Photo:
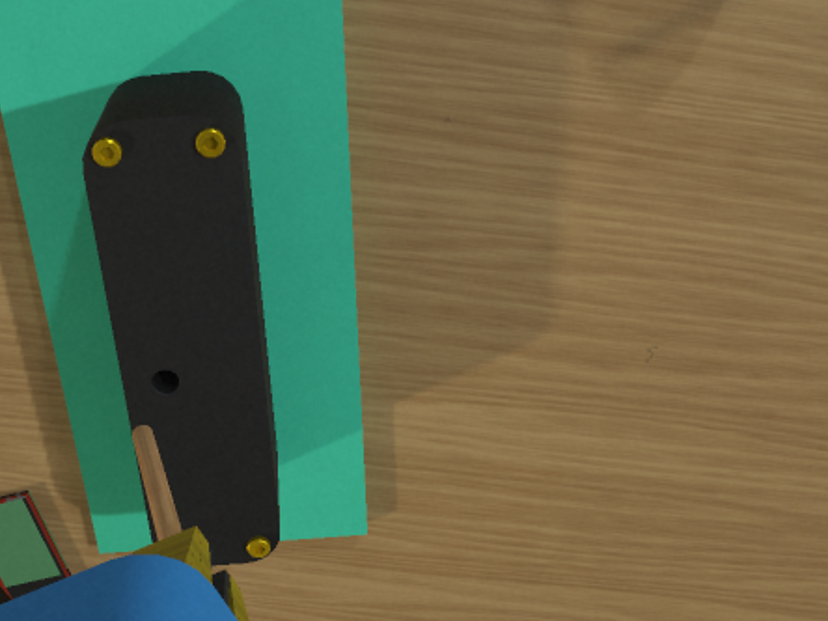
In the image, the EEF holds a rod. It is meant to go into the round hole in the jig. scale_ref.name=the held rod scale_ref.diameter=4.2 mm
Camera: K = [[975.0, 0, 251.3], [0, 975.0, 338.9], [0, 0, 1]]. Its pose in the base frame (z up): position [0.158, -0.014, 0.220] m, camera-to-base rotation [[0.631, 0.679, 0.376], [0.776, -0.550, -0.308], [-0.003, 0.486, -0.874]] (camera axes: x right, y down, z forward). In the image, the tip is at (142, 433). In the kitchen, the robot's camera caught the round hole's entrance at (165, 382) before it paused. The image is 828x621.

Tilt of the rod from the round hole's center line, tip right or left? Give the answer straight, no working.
left
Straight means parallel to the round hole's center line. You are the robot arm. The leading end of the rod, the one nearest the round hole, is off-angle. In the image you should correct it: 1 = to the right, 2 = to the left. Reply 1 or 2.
1
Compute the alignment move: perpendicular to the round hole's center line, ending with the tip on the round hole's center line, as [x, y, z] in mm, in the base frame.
[1.2, 3.4, 0.0]
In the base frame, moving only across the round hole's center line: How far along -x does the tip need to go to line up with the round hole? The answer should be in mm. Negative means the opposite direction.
-1.2
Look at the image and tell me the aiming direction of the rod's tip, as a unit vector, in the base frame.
[-0.04, -0.26, -0.97]
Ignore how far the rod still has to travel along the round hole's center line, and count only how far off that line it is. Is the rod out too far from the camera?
Yes
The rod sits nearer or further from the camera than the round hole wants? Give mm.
Further, 1.8 mm.
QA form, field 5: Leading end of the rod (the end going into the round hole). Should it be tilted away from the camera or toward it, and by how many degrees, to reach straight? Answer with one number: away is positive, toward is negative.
-10°
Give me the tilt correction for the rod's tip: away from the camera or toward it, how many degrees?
Toward the camera, 10°
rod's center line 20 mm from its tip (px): (155, 481)
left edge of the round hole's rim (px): (152, 380)
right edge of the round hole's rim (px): (179, 384)
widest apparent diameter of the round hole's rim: 27 px
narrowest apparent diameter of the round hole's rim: 23 px
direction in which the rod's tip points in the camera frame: [-0.22, -0.35, 0.91]
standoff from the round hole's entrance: 17.7 mm
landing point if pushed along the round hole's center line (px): (150, 387)
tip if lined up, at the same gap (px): (158, 428)
